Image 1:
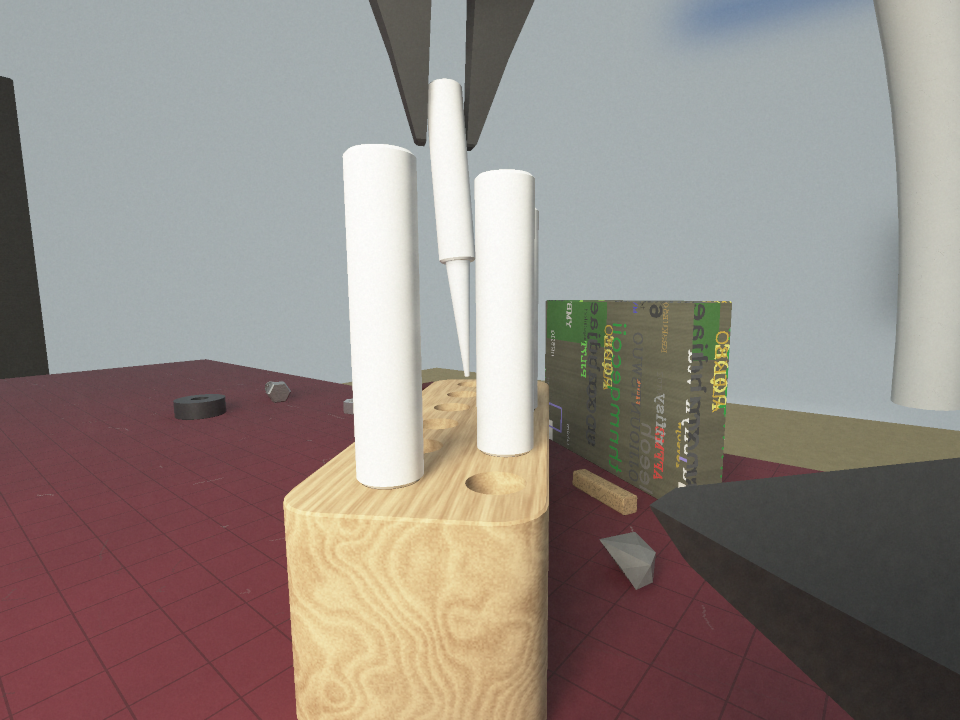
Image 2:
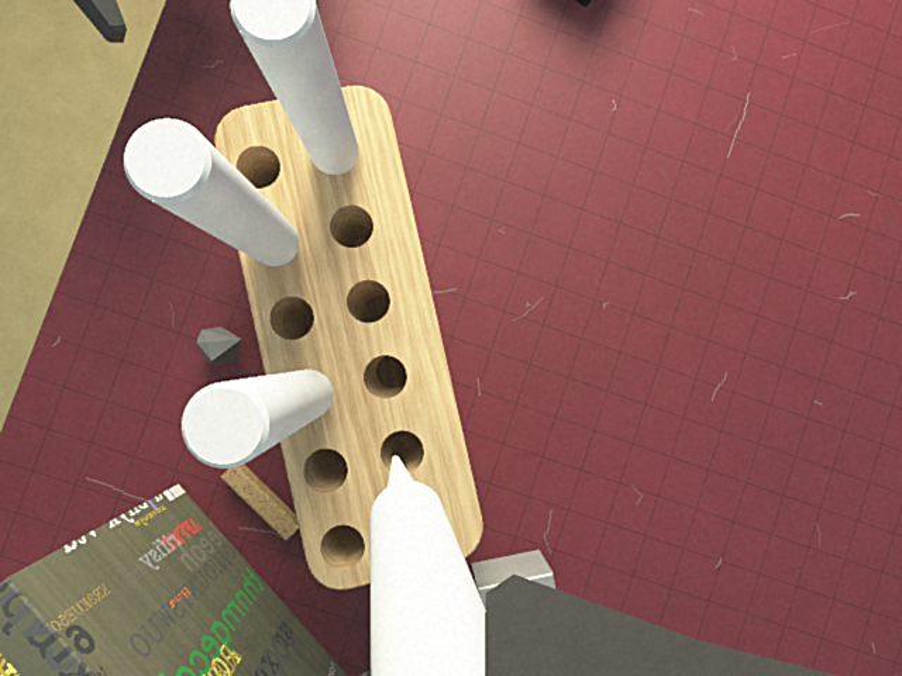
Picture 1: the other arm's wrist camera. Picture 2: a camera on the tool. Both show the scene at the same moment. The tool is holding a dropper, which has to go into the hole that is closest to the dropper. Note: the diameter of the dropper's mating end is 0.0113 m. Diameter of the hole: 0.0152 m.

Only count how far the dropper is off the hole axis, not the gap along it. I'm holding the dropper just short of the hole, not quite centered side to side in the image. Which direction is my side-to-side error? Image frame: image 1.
Rightward.
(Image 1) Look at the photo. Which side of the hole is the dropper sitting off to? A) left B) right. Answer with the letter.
B
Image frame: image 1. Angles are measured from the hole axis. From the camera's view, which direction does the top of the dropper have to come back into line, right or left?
Right
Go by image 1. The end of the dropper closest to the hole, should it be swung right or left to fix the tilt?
It should be swung left.
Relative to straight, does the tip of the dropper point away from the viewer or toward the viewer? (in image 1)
toward
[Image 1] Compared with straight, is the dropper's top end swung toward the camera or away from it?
The top end is swung away from the camera.
